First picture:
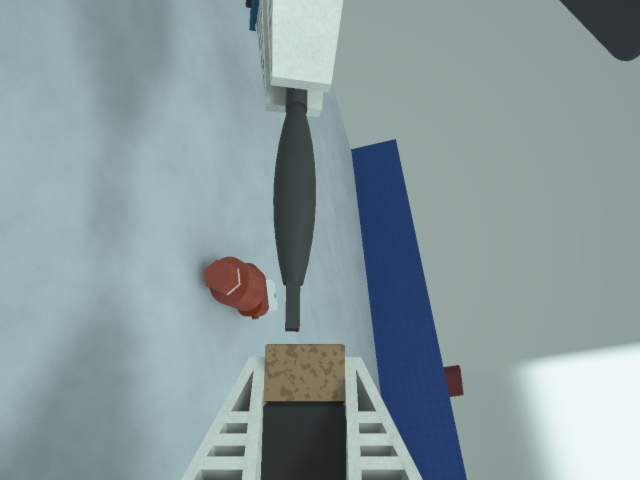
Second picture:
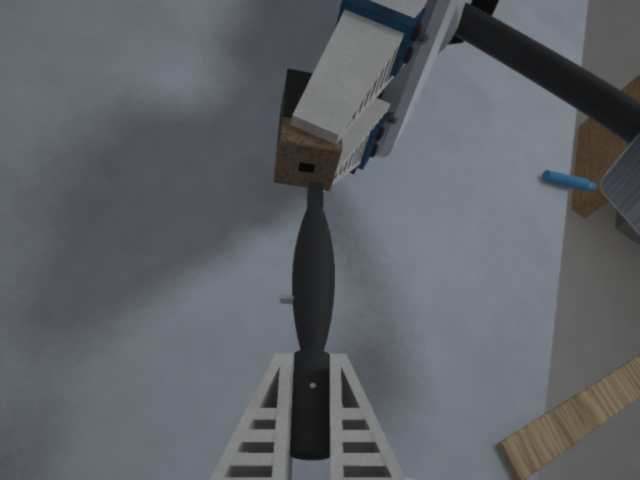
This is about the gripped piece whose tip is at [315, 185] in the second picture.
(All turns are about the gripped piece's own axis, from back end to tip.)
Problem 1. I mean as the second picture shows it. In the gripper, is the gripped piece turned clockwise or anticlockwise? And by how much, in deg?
8° clockwise
